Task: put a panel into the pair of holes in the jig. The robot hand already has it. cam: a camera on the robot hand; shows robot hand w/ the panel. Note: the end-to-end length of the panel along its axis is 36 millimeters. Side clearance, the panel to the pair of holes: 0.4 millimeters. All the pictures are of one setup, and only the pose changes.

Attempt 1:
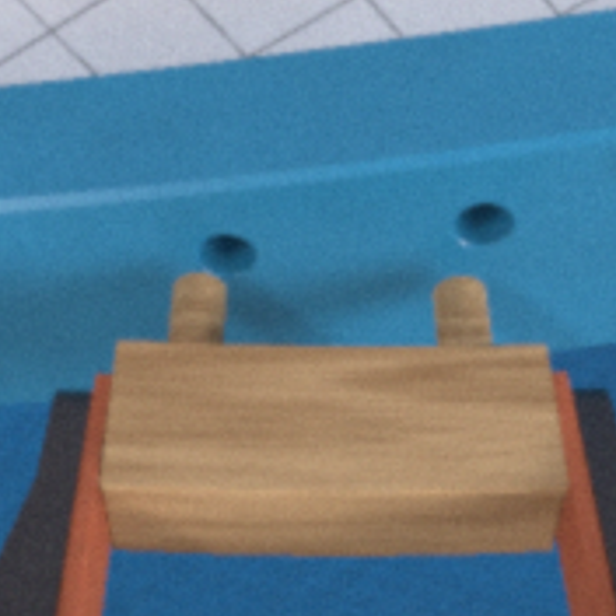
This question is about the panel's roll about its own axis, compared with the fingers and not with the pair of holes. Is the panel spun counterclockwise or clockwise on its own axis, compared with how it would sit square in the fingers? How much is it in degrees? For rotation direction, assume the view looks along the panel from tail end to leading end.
Clockwise, 1.2°
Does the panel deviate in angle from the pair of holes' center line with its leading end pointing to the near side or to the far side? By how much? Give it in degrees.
0.0°
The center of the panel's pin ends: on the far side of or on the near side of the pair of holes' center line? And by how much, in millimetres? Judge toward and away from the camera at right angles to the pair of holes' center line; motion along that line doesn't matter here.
Far side, 5 mm
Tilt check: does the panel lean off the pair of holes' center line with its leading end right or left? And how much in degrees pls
0.0°
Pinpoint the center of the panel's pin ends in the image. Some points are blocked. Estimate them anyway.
(329, 290)

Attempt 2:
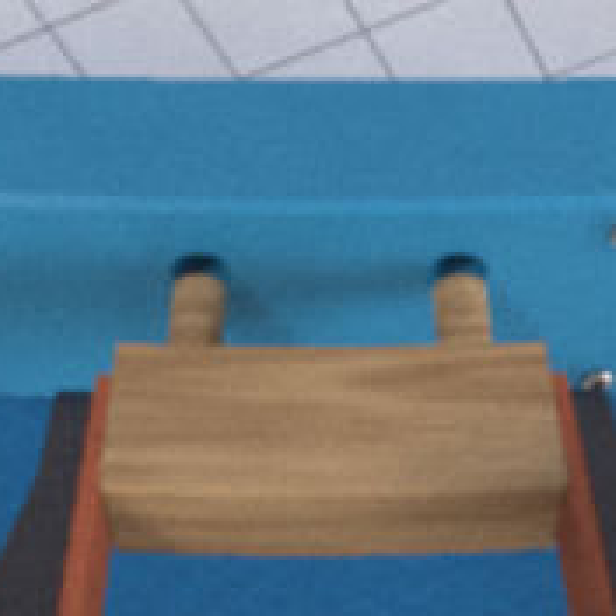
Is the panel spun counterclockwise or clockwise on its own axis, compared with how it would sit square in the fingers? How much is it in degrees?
0.0°
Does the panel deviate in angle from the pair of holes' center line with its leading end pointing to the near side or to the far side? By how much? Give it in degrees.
0.0°
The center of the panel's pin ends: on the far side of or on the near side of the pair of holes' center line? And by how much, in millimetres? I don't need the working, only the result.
0 mm
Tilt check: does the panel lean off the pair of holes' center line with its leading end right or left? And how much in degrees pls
0.0°
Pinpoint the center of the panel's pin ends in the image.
(329, 290)

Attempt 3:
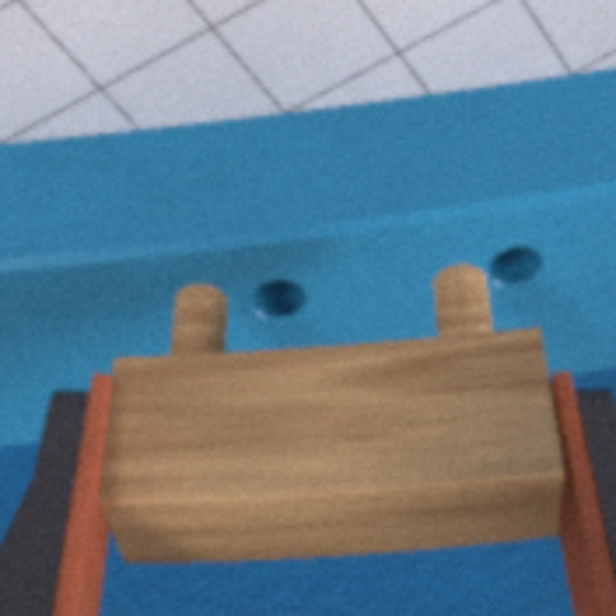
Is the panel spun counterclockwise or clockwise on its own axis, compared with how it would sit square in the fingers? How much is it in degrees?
Counterclockwise, 6.4°
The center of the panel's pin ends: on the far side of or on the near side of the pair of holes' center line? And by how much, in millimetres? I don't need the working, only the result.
Near side, 11 mm
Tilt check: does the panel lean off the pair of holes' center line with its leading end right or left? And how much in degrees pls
Right, 5.9°
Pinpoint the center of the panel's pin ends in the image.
(329, 290)

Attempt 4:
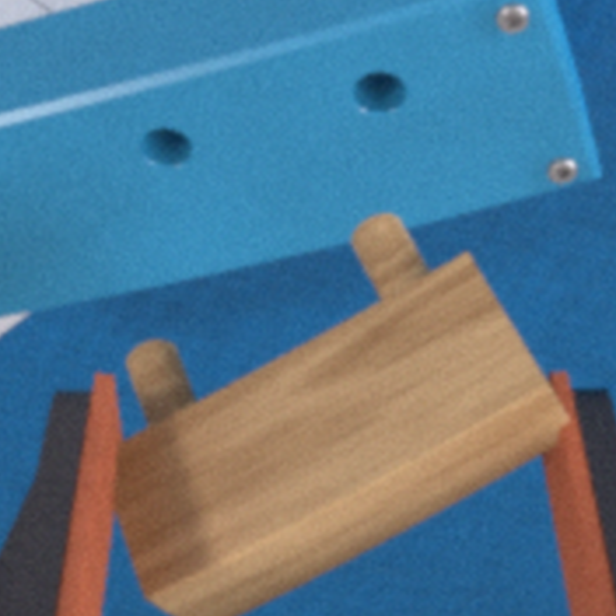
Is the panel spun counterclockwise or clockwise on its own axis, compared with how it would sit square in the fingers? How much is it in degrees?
Counterclockwise, 23.0°
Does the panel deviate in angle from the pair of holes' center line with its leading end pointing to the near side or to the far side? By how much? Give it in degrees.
Near side, 0.9°
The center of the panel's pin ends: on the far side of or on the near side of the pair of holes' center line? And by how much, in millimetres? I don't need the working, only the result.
0 mm
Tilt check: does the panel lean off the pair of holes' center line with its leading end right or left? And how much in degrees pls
Left, 19.9°
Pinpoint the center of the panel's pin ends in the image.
(261, 293)
